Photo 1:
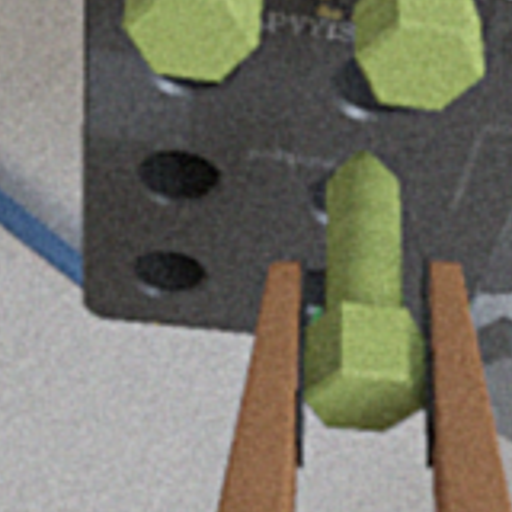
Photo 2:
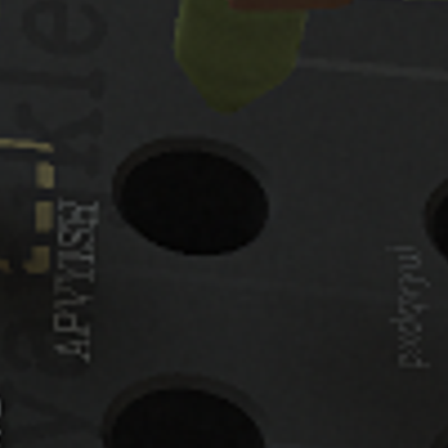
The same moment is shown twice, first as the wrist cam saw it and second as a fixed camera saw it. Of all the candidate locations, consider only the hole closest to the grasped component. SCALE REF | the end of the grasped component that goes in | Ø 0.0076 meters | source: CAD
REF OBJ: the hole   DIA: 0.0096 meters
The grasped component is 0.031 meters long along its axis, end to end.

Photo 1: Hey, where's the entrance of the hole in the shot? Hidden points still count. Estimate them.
(377, 87)
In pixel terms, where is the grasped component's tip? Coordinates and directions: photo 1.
(362, 157)
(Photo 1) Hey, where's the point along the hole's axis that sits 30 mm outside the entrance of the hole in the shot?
(379, 304)
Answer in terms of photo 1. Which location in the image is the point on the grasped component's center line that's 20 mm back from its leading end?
(363, 309)
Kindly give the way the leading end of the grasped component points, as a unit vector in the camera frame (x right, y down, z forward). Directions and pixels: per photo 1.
[-0.01, -0.79, 0.61]
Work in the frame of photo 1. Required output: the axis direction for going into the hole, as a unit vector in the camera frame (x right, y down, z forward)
[0.00, -0.79, 0.61]
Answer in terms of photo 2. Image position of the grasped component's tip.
(224, 101)
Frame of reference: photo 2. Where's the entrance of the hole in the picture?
(196, 195)
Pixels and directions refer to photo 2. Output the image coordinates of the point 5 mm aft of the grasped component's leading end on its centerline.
(235, 45)
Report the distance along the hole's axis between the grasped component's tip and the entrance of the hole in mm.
11 mm
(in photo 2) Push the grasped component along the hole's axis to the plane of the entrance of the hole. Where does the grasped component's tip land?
(199, 214)
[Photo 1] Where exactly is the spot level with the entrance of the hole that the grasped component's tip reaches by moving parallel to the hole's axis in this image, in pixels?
(362, 87)
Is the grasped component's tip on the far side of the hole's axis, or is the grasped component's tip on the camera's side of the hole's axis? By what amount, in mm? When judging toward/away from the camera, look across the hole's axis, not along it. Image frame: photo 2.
2 mm to the camera's side
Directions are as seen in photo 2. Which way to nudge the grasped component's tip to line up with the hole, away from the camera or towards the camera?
away
